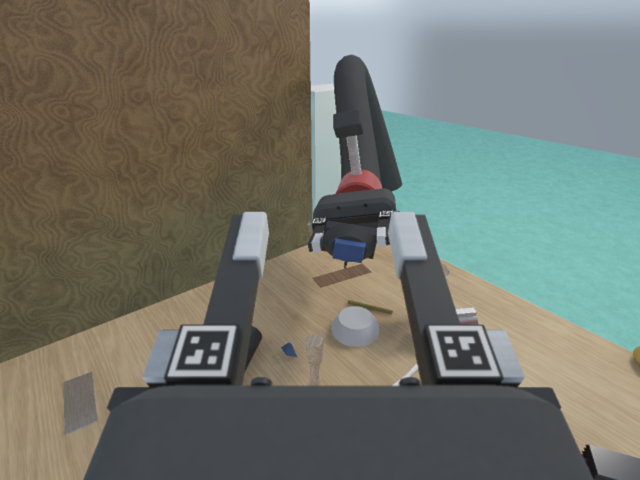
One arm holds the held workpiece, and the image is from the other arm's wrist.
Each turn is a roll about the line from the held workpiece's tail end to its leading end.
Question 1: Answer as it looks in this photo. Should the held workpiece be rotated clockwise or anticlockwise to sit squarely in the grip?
anticlockwise
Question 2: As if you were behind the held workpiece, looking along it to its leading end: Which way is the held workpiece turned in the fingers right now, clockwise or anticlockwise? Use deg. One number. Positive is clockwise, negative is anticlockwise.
-18
